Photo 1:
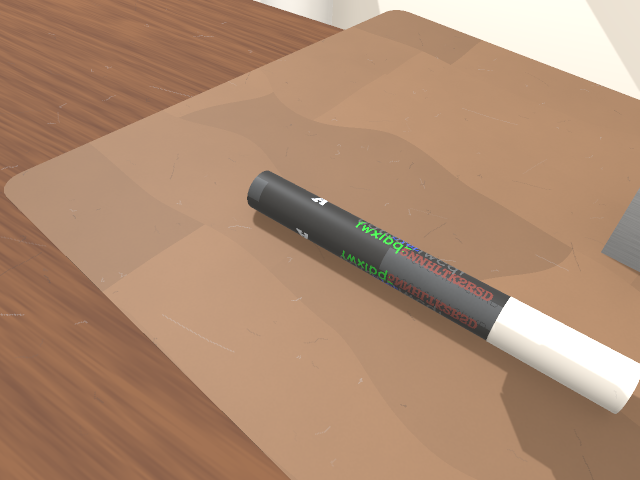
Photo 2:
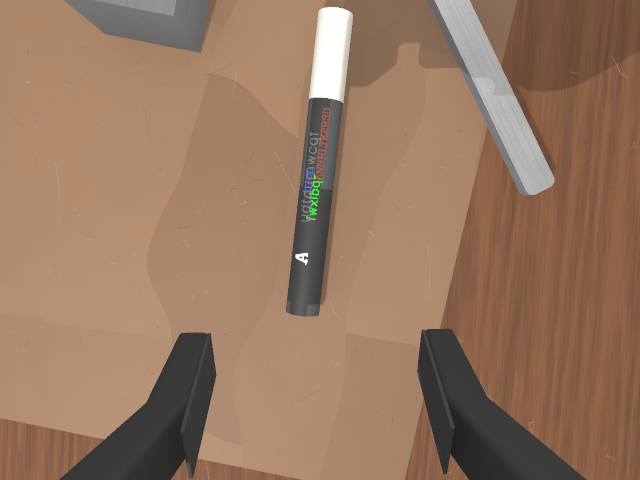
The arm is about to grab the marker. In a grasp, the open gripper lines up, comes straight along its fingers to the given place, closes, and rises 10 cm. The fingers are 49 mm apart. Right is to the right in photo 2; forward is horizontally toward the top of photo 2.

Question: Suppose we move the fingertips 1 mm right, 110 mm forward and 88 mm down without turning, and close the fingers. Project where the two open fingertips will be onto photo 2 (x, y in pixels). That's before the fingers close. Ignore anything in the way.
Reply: (257, 16) and (381, 14)

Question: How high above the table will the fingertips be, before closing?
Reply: 43 mm

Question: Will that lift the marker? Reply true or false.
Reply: false

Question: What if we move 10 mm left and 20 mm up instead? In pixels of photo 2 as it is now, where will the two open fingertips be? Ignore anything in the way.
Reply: (143, 383) and (389, 379)

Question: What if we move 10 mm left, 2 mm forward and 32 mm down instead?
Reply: (202, 318) and (366, 316)

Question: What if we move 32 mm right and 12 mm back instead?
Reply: (345, 403) and (549, 399)
